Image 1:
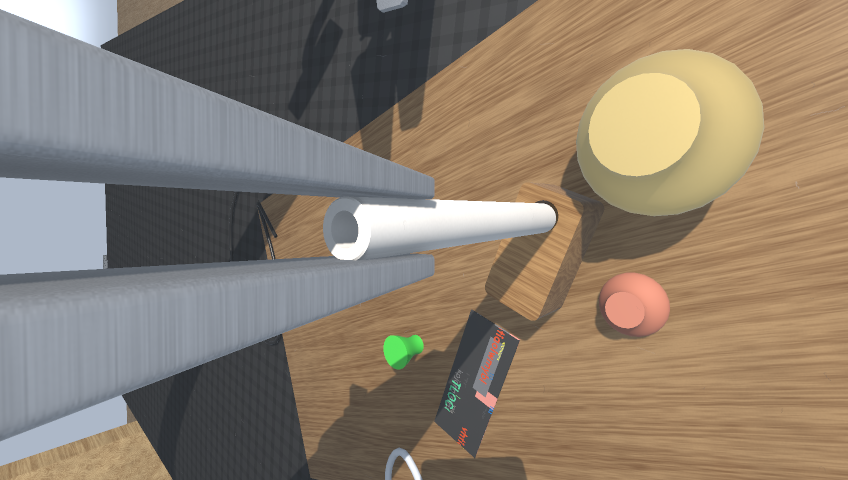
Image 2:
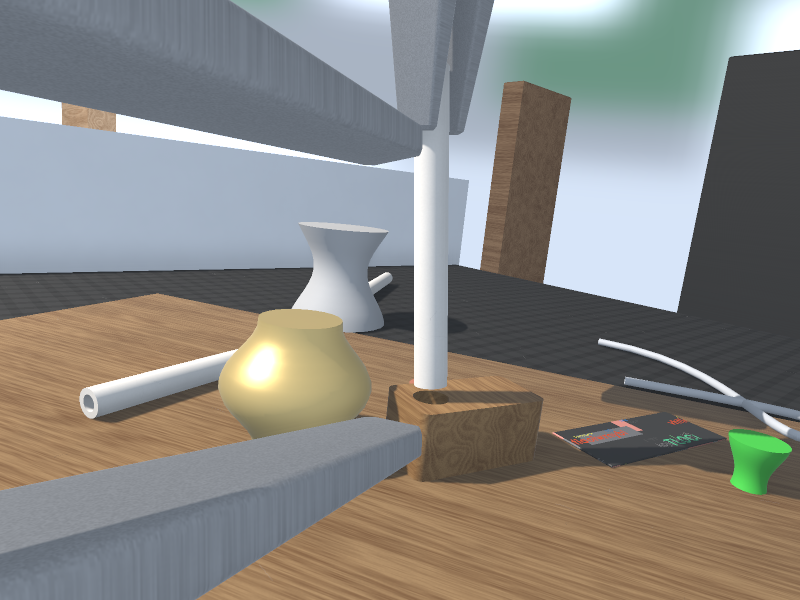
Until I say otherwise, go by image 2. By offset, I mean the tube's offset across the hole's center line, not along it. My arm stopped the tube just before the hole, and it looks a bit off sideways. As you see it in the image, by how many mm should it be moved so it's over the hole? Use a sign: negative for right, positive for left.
-1 mm
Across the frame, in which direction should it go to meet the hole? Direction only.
right
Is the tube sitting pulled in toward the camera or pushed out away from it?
Pushed out away from the camera, 1 mm.
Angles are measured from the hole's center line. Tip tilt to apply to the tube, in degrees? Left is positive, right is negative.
+6°
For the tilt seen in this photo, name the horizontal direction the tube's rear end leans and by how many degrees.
Left, 6°
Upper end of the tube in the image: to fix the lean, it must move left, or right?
right
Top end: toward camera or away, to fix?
toward
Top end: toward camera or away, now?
away
